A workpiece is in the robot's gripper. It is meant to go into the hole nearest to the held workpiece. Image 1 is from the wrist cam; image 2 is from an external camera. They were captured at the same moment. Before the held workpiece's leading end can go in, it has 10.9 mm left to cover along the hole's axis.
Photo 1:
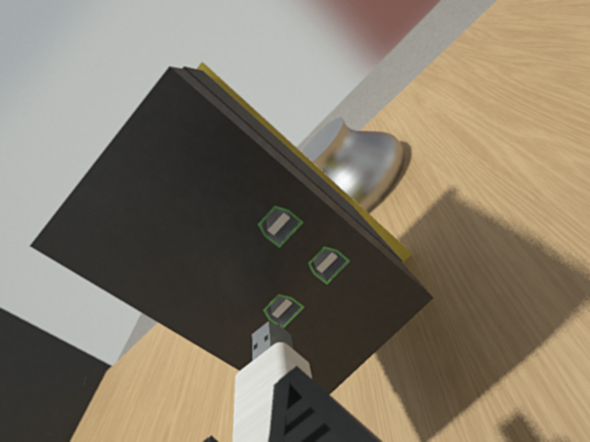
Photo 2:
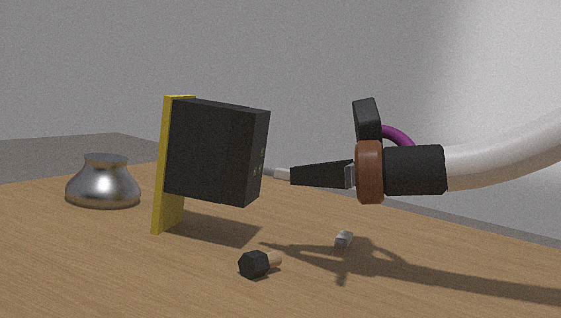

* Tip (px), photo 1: [269, 335]
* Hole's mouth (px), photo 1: [282, 310]
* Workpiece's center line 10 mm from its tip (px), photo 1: [272, 363]
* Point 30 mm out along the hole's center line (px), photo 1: [297, 390]
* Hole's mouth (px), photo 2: [255, 171]
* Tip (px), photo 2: [264, 170]
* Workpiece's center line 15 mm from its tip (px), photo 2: [278, 173]
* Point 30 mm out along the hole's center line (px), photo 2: [282, 176]
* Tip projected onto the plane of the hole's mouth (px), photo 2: [254, 168]
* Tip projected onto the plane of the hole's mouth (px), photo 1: [266, 311]

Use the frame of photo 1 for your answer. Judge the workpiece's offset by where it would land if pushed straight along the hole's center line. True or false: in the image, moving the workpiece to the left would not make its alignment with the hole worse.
False

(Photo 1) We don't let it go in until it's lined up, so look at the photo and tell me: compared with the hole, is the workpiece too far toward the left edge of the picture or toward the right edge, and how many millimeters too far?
Toward the left edge, 4 mm

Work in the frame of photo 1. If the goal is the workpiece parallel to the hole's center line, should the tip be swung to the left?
Yes

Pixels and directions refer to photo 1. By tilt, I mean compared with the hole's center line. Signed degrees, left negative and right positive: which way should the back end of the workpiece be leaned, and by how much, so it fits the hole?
+2°

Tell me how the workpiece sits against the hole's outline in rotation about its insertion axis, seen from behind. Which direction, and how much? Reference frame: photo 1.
Clockwise, 6 degrees
